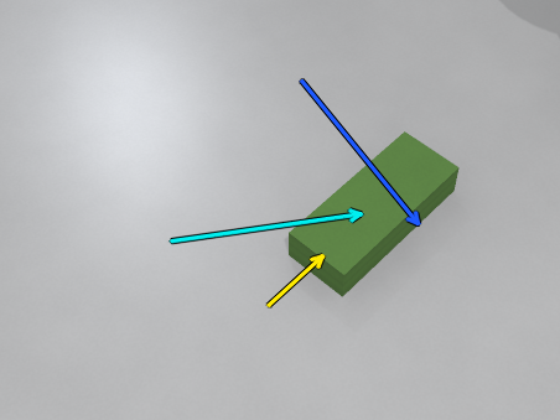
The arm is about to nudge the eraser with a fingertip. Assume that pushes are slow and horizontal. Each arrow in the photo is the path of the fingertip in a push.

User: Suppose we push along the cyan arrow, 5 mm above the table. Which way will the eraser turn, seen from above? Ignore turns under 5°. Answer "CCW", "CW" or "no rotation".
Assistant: CCW
